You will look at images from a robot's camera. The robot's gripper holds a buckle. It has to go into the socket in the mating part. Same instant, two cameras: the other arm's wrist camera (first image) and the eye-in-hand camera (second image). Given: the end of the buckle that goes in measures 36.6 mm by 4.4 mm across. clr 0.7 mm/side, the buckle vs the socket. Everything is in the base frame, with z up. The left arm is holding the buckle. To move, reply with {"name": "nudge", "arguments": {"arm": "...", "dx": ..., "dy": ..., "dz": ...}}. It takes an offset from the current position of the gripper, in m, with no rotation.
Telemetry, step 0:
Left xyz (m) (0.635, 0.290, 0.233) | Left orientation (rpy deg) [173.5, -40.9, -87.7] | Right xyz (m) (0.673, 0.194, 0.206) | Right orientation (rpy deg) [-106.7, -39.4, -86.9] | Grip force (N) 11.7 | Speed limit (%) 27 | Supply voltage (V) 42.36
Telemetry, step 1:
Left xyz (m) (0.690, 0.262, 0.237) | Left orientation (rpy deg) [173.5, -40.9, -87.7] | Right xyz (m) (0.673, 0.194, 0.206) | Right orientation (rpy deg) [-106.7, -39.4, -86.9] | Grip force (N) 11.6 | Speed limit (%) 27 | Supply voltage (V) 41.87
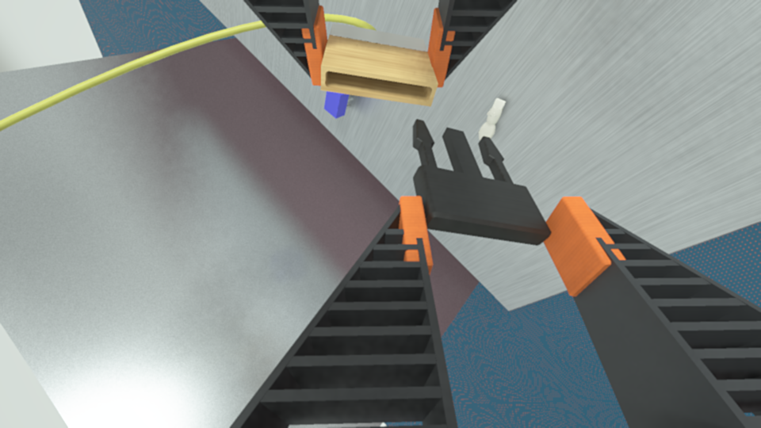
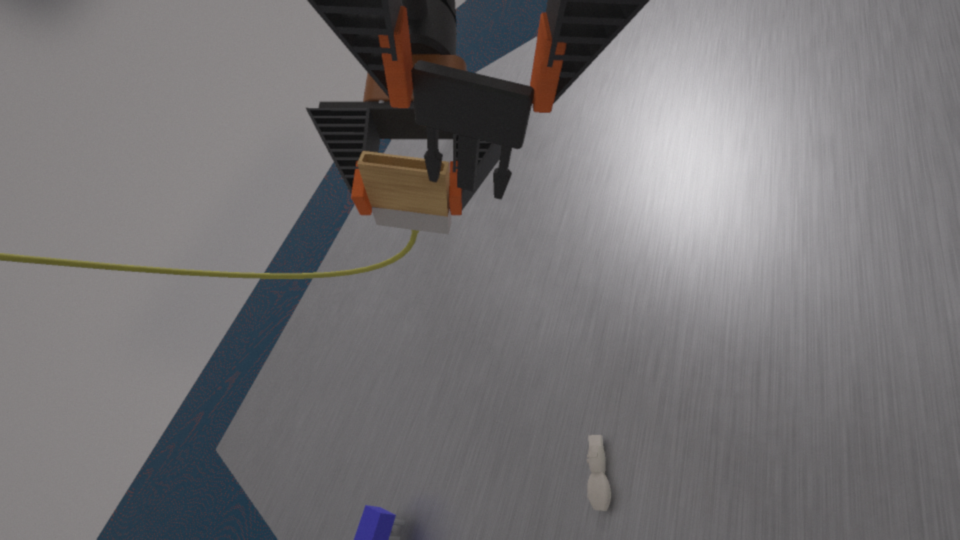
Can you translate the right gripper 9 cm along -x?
{"name": "nudge", "arguments": {"arm": "right", "dx": -0.090, "dy": 0.000, "dz": 0.000}}

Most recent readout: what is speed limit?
27%
